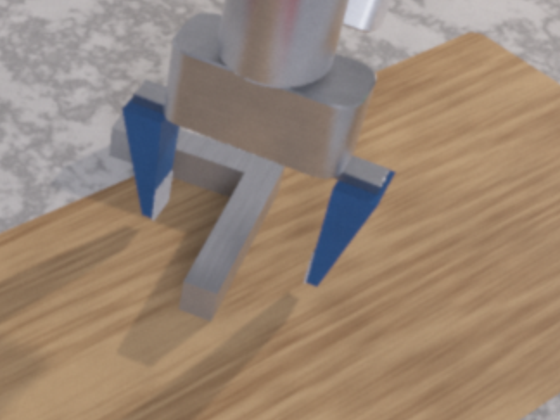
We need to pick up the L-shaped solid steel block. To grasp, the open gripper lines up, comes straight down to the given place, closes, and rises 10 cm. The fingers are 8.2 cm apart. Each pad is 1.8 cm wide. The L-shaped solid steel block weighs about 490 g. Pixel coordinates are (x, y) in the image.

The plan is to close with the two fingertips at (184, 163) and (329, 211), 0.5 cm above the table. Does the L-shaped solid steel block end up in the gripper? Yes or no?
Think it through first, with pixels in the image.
Way in: a finger hits the L-shaped solid steel block at (191, 134).
Answer: No
